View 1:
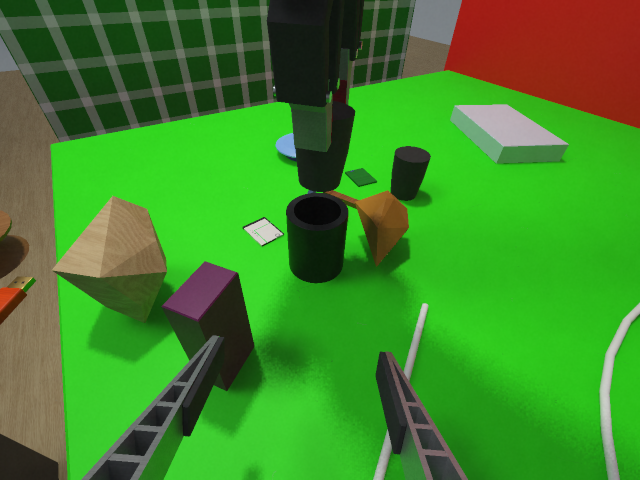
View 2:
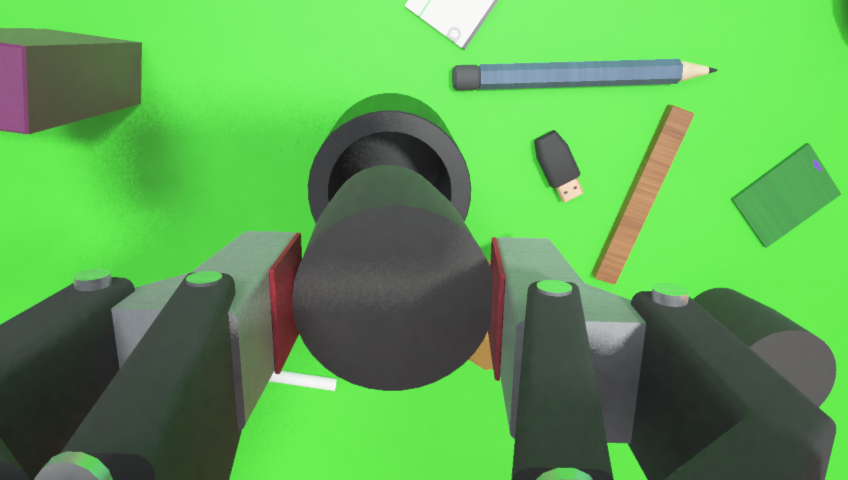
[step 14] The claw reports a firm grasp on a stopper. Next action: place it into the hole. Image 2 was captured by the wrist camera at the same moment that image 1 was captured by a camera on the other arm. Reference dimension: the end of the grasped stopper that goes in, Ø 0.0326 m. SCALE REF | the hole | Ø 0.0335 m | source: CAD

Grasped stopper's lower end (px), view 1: (319, 180)
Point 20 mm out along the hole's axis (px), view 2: (389, 212)
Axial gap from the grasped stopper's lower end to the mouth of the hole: 24.2 mm
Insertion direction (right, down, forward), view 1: [-0.03, 0.74, 0.67]
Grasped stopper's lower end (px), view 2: (387, 221)
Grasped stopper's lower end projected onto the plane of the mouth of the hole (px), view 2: (388, 196)
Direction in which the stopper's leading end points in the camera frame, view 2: [-0.08, -0.33, 0.94]
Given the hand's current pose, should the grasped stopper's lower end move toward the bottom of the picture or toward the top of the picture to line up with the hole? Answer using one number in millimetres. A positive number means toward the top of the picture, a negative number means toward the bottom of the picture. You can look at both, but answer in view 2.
+1.0
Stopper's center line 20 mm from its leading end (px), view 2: (390, 250)
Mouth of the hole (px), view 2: (389, 193)
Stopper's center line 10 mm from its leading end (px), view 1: (320, 167)
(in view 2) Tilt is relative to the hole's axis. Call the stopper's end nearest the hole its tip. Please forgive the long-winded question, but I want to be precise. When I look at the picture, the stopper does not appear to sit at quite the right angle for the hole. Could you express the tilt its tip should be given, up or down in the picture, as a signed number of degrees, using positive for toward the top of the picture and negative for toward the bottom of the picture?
-2°
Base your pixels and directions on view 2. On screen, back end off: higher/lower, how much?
Lower, 2°
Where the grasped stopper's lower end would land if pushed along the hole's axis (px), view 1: (318, 210)
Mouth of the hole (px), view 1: (317, 210)
